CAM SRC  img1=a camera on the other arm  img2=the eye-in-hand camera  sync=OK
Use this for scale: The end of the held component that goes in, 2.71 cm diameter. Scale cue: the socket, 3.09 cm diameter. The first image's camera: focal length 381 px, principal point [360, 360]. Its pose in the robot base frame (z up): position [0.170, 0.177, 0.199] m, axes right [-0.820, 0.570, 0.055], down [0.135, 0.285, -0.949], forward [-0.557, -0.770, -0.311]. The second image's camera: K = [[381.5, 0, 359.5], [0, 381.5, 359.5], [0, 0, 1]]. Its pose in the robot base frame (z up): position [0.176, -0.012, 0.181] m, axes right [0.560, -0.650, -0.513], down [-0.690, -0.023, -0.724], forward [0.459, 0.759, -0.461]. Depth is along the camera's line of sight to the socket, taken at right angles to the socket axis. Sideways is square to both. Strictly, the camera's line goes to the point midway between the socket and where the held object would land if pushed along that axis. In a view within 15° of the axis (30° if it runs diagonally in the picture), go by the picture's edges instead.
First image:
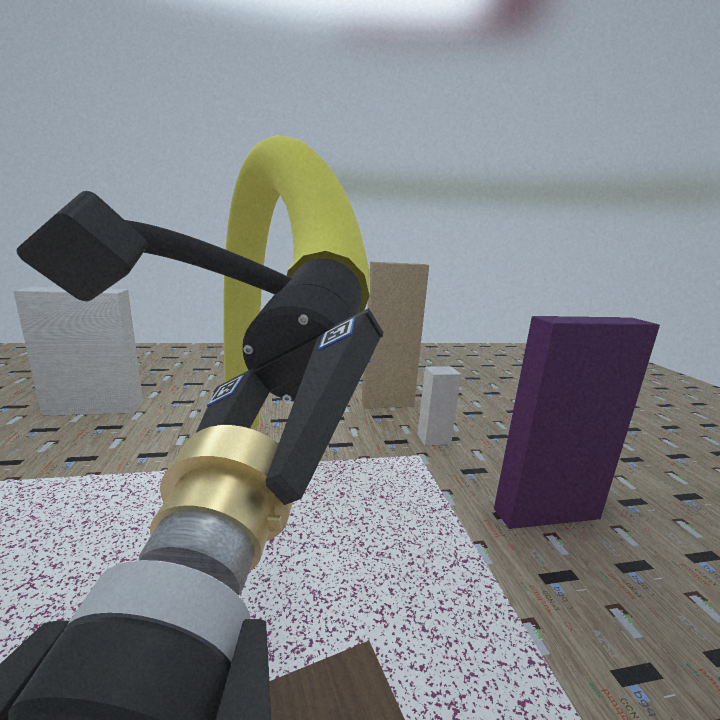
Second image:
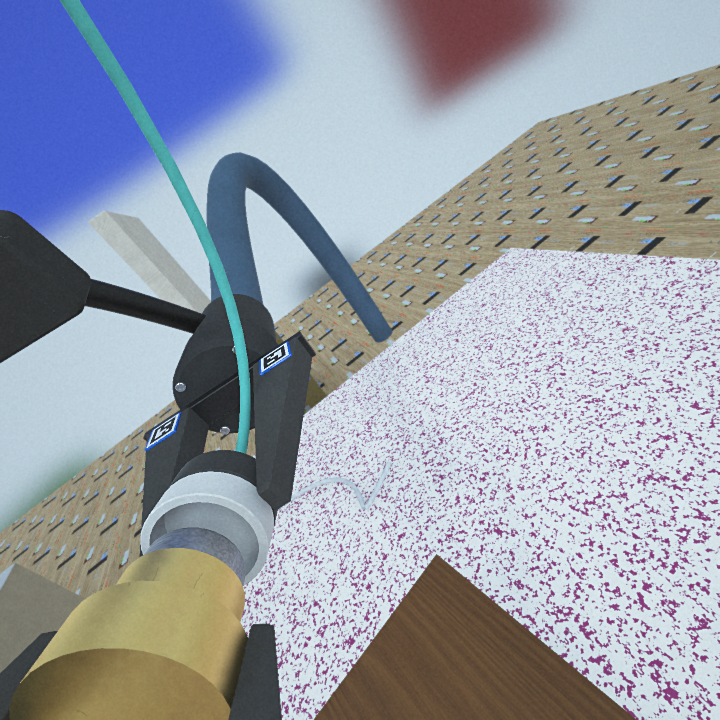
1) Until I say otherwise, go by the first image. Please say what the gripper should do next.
It's lined up and straight, so slide it straight in.
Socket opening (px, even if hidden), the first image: [175, 606]
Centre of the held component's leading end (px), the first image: [189, 579]
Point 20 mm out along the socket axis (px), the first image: [210, 531]
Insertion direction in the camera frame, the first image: [-0.08, 0.49, -0.87]
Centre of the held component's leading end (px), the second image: [196, 566]
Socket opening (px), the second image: [204, 547]
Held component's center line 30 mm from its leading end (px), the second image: [141, 689]
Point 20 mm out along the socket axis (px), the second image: [176, 611]
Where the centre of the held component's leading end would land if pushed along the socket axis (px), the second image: [204, 548]
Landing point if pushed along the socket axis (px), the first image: [176, 606]
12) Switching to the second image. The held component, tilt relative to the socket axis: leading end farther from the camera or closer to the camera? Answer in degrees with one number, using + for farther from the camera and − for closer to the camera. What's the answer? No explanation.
0
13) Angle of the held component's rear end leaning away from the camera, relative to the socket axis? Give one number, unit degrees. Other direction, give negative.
0
